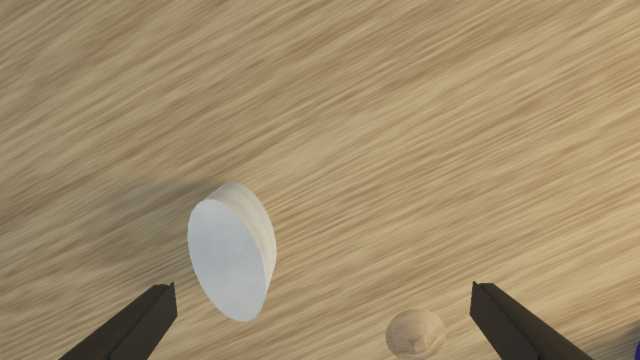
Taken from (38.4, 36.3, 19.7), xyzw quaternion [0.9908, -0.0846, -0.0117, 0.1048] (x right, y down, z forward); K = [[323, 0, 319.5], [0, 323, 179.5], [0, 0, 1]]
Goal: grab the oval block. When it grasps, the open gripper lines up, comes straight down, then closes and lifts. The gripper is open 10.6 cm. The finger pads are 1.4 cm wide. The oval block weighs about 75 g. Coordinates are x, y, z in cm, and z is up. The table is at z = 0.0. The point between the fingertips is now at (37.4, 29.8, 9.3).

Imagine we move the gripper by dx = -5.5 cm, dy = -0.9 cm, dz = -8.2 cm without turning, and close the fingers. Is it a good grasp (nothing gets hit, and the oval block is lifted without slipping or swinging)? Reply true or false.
true

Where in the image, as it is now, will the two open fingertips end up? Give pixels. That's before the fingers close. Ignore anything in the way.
(152, 249) and (322, 248)

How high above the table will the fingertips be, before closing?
1.0 cm
